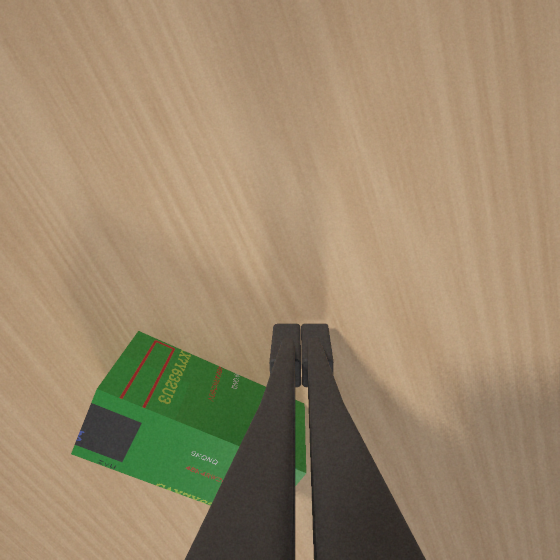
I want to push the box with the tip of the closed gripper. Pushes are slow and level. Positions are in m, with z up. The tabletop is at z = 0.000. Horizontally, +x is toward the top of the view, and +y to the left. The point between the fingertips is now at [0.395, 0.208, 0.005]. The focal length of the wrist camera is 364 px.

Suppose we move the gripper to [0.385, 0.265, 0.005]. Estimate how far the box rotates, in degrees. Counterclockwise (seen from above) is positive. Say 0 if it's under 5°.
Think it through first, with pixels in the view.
The push goes from [300, 335] to [142, 355].
In the view, it goes mostly left.
The center of mass is at [199, 426]. Projected to the push's height, it's at [206, 405].
The push's line passes above the center of mass.
Pushing left, above the center of mass, turns it counterclockwise.
Answer: 19
